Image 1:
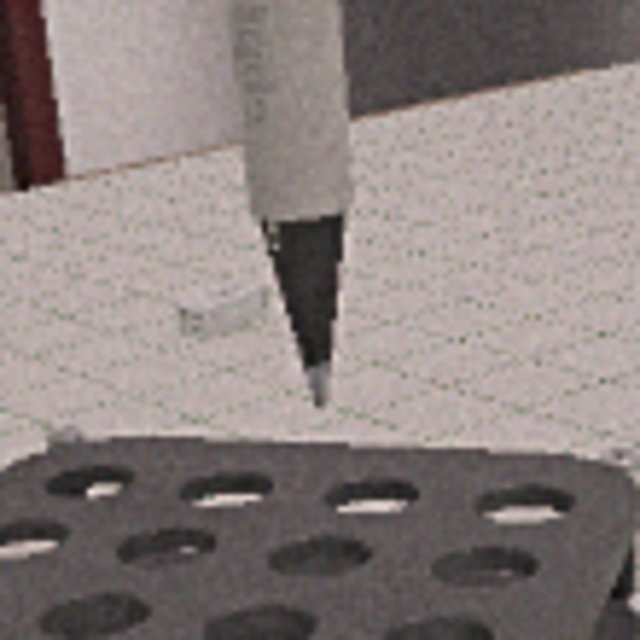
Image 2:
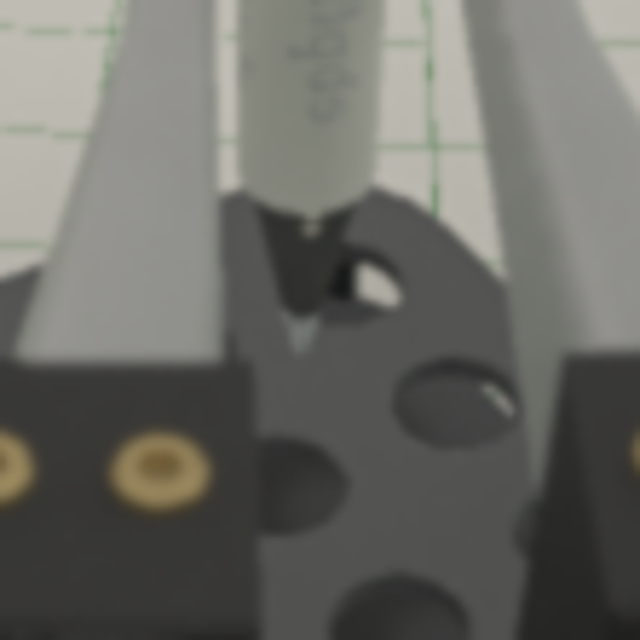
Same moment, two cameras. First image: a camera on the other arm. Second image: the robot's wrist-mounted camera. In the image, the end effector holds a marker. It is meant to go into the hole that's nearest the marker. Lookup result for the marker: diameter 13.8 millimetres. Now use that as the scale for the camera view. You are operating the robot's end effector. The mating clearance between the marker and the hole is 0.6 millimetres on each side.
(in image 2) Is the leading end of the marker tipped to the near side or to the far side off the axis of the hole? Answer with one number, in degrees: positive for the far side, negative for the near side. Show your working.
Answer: If it were straight, the marker would be seen about 43° from end-on
It's seen about 43° from end-on
Its top leans 43 - 43 = 0°
Final answer: 0
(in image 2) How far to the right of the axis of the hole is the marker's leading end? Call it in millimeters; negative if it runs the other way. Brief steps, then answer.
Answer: Leading end at (299, 348), hole at (279, 482)
Gap along the axis ≈ 21.5 mm
Pushed straight in, it lands at (294, 475)
Its miss has a component of 14.9 px right
Scale that way ≈ 8.95 px/mm
Offset = 14.9 / 8.95 = 1.7 mm
Final answer: 1.7
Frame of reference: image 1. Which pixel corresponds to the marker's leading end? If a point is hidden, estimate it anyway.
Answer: (321, 409)
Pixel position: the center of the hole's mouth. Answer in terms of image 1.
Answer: (319, 554)
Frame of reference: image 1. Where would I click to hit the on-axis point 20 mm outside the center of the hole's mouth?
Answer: (308, 419)
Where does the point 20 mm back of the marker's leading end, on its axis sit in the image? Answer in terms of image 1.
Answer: (307, 262)
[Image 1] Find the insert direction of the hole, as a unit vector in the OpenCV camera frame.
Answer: [0.07, 0.87, 0.49]
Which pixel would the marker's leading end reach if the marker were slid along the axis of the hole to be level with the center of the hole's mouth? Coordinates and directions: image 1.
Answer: (333, 555)
